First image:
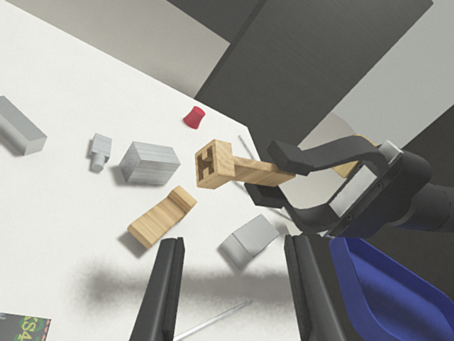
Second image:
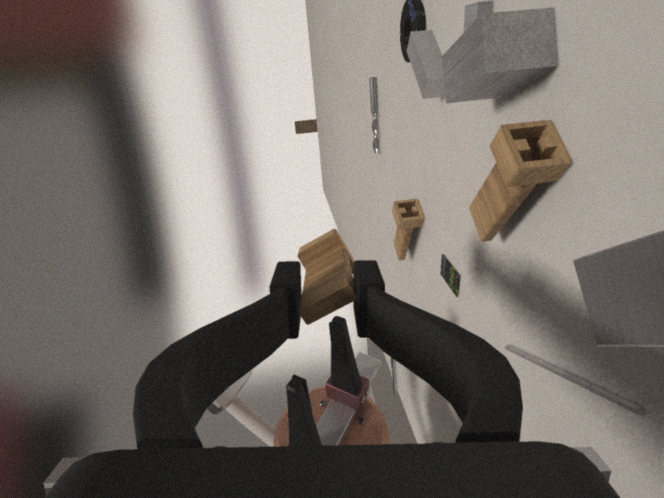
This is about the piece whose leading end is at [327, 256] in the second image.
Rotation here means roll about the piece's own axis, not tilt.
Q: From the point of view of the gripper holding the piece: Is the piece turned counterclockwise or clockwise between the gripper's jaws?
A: counterclockwise
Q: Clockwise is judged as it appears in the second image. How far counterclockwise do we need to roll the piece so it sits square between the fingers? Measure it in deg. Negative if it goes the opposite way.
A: -28.9
